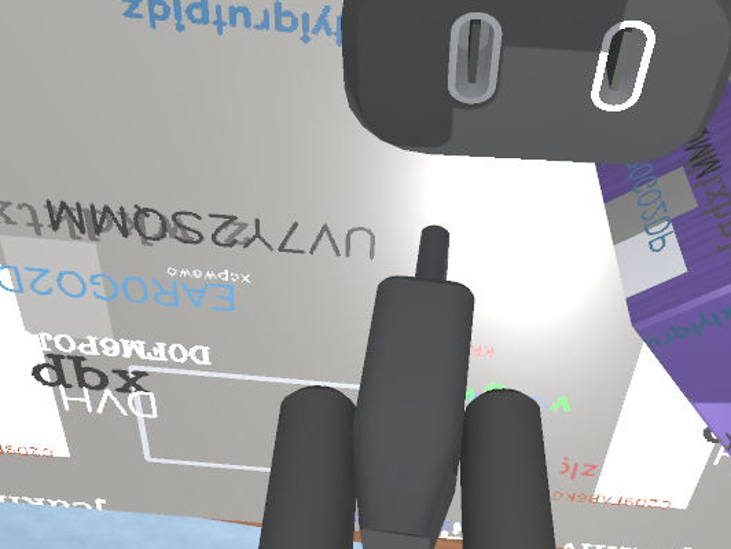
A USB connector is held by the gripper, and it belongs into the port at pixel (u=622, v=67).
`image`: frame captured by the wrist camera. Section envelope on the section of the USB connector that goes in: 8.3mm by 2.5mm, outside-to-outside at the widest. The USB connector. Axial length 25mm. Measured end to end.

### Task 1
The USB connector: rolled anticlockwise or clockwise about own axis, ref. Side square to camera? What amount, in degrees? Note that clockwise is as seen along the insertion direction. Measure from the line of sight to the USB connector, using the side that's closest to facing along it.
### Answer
Anticlockwise, 3 degrees

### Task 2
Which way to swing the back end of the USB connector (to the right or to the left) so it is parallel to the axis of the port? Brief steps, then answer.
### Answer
Tip at [435, 249]
20 mm back along its center line: [405, 473]
If it were straight, that would be at [424, 463]
The difference has a component of 23.0 px to the left
At about 13.34 px/mm, that's 23.0 / 13.34 = 1.7 mm
Its back end leans asin(1.7 / 20) = 5° that way, so its tip points to the right
=> Right

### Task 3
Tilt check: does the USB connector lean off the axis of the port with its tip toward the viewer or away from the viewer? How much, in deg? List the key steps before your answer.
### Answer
If it were straight, the USB connector would be seen about 51° from end-on
It's seen about 58° from end-on
Its back end leans 58 - 51 = 7° away from the viewer, so its tip points toward the viewer
=> Toward, 7 degrees

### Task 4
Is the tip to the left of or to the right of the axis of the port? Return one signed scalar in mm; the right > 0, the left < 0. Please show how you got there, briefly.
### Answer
Tip at [435, 249], port at [622, 67]
Gap along the axis ≈ 11.5 mm
Pushed straight in, it lands at [439, 159]
Its miss has a component of 186.8 px to the left
Scale that way ≈ 10.63 px/mm
Offset = 186.8 / 10.63 = 17.6 mm
=> -17.6

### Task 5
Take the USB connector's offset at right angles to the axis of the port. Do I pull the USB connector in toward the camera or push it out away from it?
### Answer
Pull it in toward the camera, 10.1 mm.

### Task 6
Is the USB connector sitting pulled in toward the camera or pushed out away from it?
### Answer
Pushed out away from the camera, 10.1 mm.

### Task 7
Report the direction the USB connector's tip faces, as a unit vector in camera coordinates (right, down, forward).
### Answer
[0.12, -0.78, 0.62]
